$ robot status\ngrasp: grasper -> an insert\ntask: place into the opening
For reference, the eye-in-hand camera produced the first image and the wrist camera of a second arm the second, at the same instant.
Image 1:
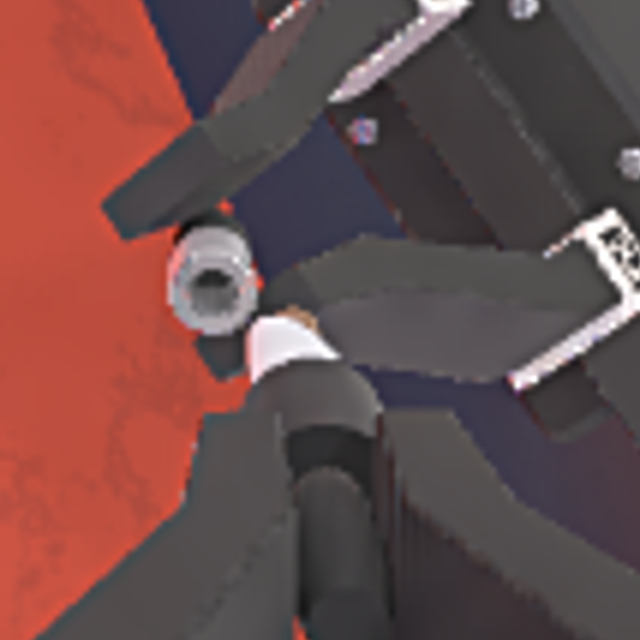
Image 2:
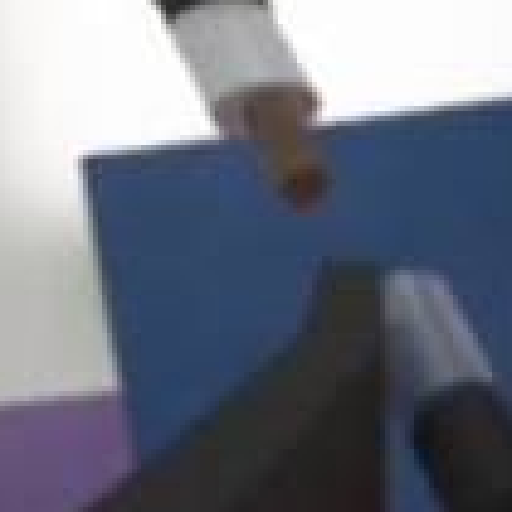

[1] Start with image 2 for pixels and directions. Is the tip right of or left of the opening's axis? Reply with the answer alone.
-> Left
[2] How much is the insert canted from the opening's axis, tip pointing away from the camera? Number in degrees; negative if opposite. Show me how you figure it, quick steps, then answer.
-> Tip at (305, 187)
30 mm back along its center line: (239, 57)
If it were straight, that would be at (243, 53)
The difference has a component of 2.2 px farther from the camera
At about 6.21 px/mm, that's 2.2 / 6.21 = 0.4 mm
Its back end leans asin(0.4 / 30) = 1° that way, so its tip points closer to the camera
=> -1
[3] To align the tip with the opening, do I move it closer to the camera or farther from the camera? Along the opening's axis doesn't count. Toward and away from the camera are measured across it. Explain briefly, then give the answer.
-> Tip at (305, 187), opening at (401, 307)
Gap along the axis ≈ 16.2 mm
Pushed straight in, it lands at (345, 274)
Its miss has a component of 53.8 px closer to the camera
Scale that way ≈ 6.24 px/mm
Offset = 53.8 / 6.24 = 8.6 mm
=> Farther
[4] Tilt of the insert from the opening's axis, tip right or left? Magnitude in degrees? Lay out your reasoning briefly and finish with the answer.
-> Tip at (305, 187)
30 mm back along its center line: (239, 57)
If it were straight, that would be at (243, 53)
The difference has a component of 5.2 px left
At about 7.6 px/mm, that's 5.2 / 7.6 = 0.7 mm
Its back end leans asin(0.7 / 30) = 1° that way, so its tip points right
=> 1° right
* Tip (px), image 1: (292, 333)
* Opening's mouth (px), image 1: (213, 293)
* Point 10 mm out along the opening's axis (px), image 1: (214, 310)
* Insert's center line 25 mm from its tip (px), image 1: (303, 390)
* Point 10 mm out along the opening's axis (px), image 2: (374, 253)
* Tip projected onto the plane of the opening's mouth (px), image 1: (285, 304)
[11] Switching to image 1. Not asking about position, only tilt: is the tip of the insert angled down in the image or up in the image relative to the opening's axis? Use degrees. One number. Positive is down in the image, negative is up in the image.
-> -1
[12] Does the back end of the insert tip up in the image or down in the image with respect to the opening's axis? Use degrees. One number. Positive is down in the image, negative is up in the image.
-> 1
